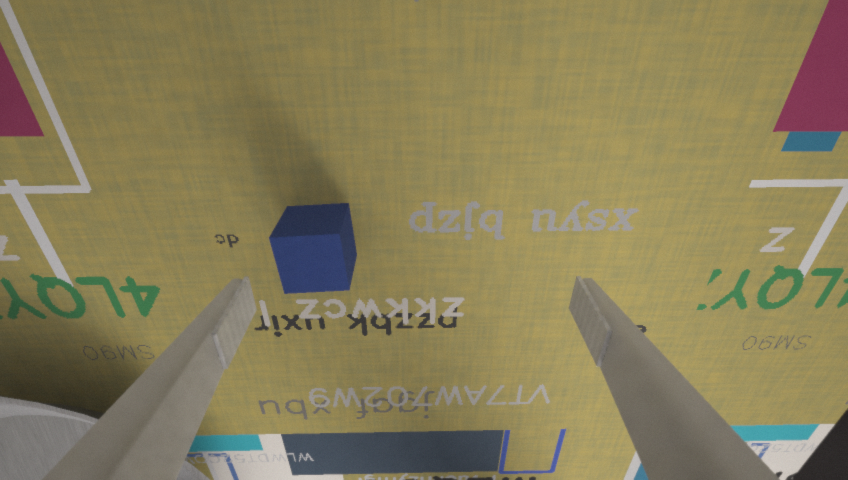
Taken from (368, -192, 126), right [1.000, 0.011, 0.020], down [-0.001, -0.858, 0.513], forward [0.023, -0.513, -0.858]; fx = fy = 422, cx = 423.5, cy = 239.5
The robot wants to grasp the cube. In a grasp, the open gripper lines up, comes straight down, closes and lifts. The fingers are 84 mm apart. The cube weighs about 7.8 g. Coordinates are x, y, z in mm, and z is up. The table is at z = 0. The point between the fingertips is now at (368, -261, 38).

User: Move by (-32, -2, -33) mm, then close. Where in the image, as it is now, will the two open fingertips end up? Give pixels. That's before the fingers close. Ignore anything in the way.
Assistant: (190, 235) and (445, 235)

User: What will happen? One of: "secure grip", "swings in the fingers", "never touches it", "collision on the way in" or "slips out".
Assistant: secure grip

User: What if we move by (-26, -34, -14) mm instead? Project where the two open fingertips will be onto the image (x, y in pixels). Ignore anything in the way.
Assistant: (207, 348) and (461, 346)

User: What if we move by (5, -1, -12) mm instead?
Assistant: (284, 271) and (573, 270)

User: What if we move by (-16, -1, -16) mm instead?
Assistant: (216, 262) and (499, 262)

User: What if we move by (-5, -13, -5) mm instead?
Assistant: (248, 318) and (540, 316)

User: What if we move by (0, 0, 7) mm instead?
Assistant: (244, 310) and (581, 309)

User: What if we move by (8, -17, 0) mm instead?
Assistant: (292, 340) and (587, 338)

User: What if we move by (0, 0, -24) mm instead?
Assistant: (278, 245) and (547, 245)
